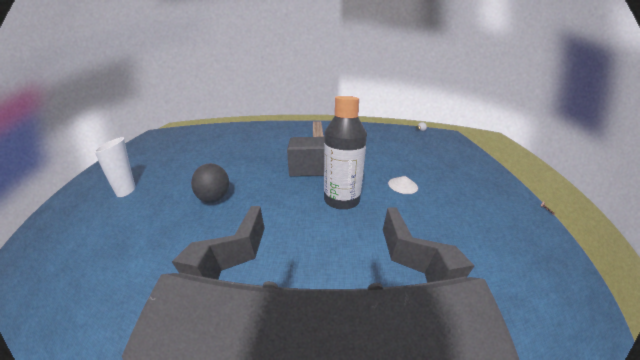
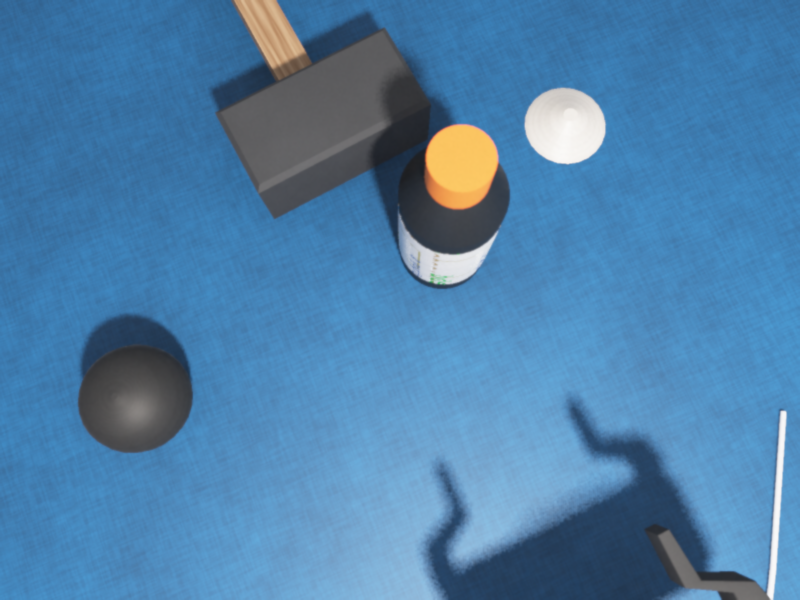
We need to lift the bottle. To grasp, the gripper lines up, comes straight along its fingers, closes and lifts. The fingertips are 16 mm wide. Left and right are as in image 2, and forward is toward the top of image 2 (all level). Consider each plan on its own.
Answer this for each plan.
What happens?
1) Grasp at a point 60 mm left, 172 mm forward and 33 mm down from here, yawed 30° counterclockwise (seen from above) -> It's held firmly, and lifts cleanly.
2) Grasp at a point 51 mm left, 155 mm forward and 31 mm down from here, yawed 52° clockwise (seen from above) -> It's held firmly, and lifts cleanly.
